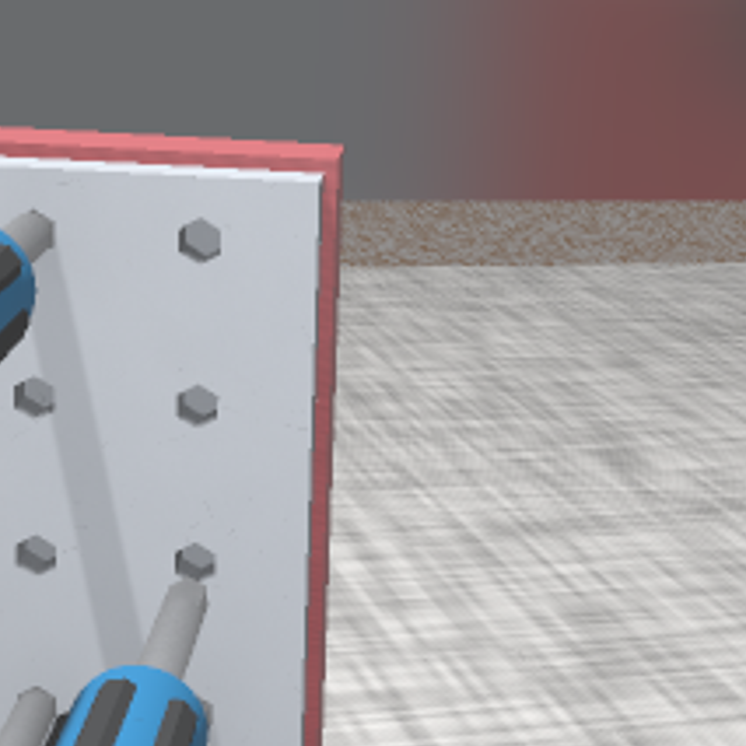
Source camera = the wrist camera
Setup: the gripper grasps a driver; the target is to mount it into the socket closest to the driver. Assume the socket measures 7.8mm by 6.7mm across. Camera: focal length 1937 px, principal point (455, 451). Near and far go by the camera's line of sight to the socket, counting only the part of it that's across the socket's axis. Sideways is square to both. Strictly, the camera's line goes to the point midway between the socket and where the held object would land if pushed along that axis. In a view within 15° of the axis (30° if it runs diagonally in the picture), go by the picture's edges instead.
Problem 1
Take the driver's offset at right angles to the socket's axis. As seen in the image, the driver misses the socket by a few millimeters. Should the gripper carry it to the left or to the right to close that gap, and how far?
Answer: To the left, 1 mm
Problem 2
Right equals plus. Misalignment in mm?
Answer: 1 mm
